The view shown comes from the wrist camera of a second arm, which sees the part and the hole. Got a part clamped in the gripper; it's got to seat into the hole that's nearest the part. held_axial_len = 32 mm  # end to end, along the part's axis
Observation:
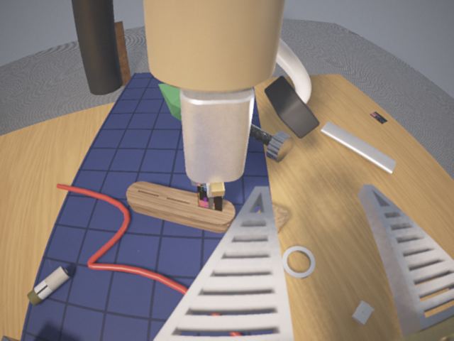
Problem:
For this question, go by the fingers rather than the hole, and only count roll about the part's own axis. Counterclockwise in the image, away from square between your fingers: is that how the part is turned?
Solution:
No

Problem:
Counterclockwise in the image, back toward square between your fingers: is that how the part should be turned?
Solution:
Yes

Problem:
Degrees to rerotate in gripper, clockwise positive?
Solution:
-21°
